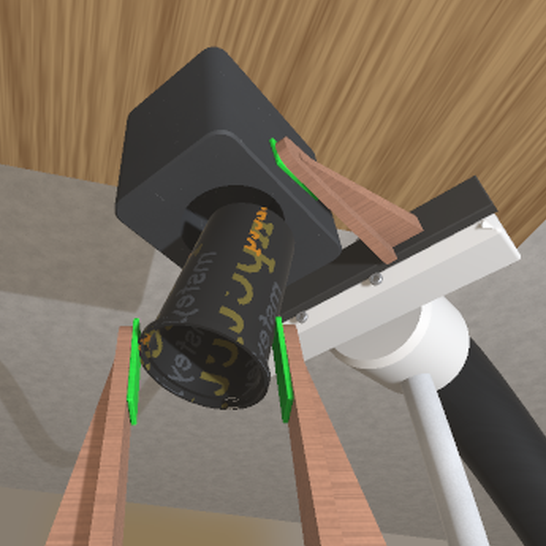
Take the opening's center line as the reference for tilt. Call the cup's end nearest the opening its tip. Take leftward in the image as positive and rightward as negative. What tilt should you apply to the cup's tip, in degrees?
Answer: 19°
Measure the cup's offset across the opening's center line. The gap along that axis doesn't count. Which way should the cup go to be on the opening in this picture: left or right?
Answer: left
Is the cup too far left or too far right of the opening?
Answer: right
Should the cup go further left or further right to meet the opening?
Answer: left
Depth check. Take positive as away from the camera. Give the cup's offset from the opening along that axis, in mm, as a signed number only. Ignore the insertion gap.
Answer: +1.6
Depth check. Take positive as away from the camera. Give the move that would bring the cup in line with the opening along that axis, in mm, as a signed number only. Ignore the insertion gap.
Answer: -1.6
